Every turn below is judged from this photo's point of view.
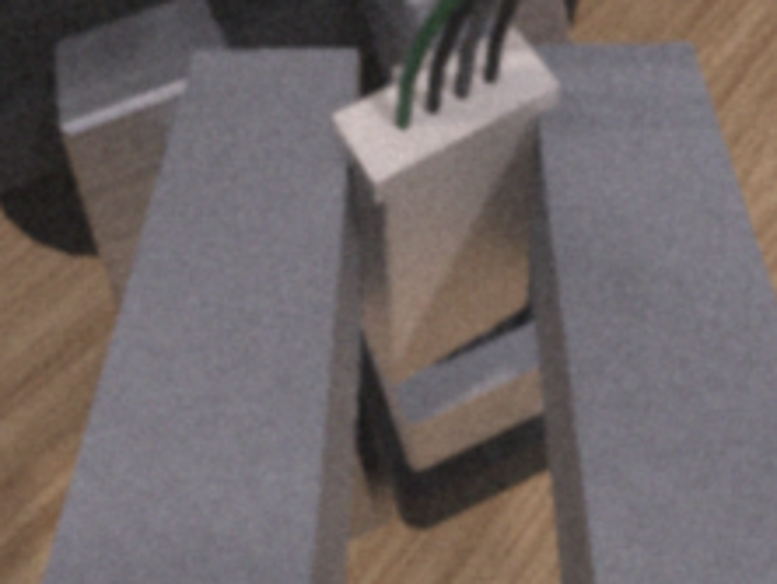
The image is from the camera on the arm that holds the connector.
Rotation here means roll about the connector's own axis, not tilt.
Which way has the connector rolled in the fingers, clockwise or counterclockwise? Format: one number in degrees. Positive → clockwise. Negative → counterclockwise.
-30
